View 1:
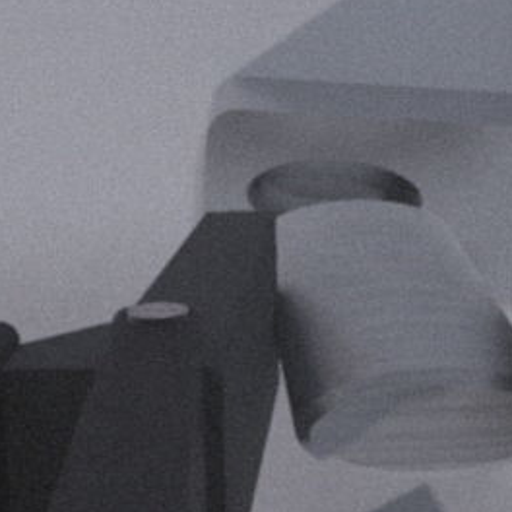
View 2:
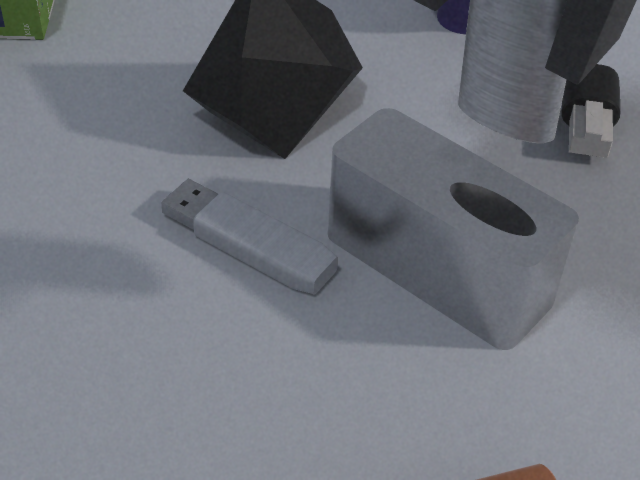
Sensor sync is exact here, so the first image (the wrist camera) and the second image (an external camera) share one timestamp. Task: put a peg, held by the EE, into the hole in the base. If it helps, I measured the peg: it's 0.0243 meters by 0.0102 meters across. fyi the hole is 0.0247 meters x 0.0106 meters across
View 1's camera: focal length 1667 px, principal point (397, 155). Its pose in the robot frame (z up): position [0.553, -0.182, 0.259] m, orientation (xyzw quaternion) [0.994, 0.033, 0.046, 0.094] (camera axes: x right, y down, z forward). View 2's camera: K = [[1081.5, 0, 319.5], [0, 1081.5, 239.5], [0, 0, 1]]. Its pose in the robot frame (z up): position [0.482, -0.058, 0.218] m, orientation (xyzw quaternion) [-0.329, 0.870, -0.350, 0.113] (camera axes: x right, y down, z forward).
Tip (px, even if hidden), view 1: (353, 238)
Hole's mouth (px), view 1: (334, 197)
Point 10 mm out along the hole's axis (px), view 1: (338, 213)
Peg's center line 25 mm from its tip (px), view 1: (379, 298)
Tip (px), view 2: (504, 123)
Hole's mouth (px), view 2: (492, 208)
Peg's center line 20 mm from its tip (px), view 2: (516, 48)
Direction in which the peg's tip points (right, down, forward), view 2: [-0.01, 0.72, 0.69]
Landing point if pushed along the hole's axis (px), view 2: (487, 208)
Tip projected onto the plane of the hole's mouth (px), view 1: (341, 191)
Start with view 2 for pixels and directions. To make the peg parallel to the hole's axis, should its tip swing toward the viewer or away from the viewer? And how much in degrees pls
Away, 3°
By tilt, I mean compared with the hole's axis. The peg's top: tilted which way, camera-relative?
Away from the camera.
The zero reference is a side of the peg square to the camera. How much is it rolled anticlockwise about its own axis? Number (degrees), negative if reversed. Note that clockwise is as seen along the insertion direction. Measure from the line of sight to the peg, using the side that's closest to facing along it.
-24
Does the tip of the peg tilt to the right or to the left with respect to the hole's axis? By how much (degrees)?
Right, 2°
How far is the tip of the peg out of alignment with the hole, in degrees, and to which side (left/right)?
2 degrees, right
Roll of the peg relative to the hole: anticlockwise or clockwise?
Anticlockwise
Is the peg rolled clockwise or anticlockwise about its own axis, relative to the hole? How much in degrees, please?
Anticlockwise, 4°
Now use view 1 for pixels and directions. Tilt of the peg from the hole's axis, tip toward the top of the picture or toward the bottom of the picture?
Up
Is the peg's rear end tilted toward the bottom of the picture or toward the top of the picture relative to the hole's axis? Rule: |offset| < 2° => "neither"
neither
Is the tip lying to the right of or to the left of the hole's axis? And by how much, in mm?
Right, 1.0 mm
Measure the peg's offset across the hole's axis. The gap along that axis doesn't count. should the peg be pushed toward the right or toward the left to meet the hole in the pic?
toward the left
